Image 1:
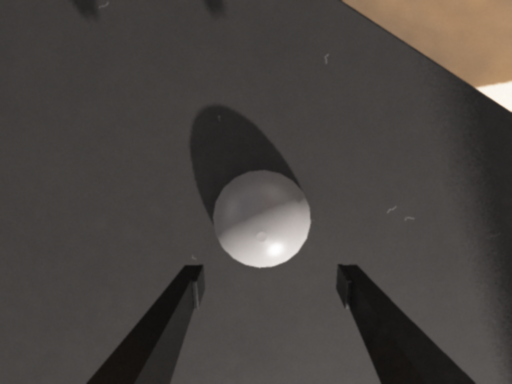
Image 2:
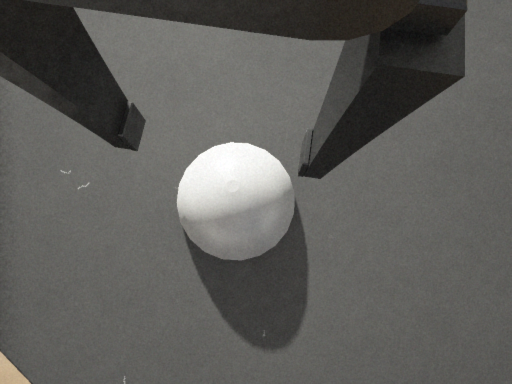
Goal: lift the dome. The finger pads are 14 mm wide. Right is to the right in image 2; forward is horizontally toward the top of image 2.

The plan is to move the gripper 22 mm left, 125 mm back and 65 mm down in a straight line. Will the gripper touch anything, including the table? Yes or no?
No
